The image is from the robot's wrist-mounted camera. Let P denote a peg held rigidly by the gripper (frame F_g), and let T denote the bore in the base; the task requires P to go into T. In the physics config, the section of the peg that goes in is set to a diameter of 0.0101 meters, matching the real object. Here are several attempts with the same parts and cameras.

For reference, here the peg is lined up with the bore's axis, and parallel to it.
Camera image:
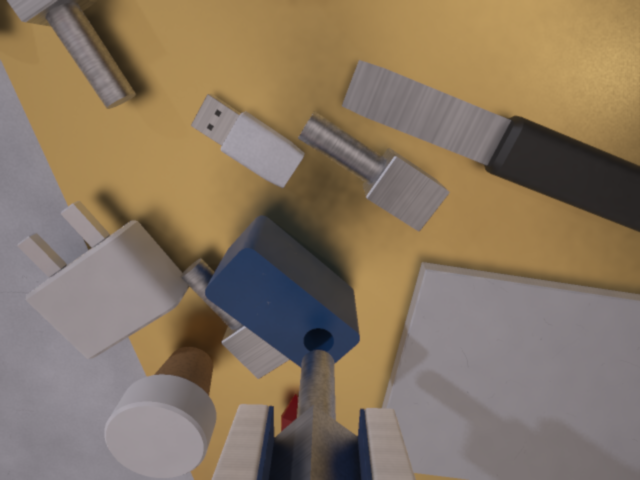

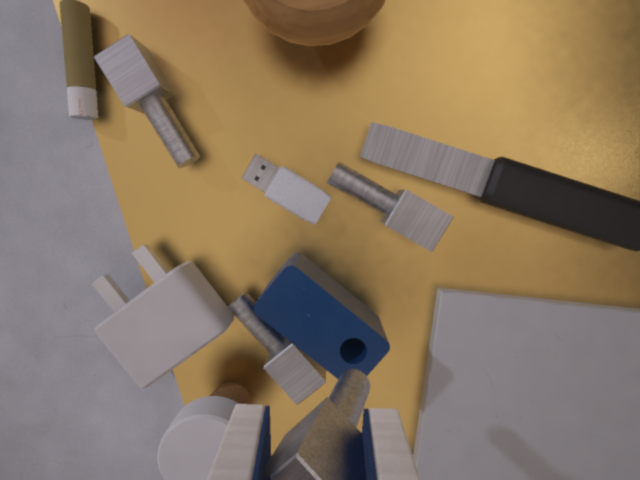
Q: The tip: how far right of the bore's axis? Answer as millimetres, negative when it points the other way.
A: -1.2
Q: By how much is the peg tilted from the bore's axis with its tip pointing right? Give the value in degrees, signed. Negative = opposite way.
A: 16
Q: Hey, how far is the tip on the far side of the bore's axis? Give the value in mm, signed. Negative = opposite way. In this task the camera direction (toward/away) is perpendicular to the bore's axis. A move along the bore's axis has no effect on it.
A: -0.6
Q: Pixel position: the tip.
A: [354, 384]
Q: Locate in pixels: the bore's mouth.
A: [353, 351]

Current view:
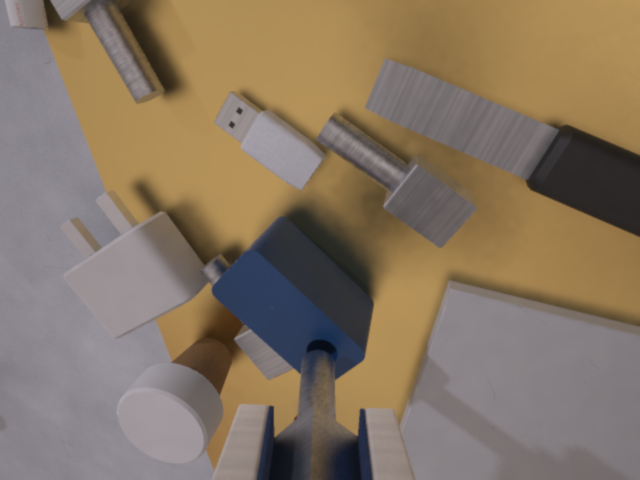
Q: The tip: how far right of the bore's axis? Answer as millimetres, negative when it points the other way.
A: -0.1
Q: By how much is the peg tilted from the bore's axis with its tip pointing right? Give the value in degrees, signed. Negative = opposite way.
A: -11
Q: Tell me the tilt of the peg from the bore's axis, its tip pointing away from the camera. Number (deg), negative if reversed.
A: 4
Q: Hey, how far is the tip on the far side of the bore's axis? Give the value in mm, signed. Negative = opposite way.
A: -0.1
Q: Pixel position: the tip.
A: [318, 363]
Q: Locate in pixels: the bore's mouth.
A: [321, 352]
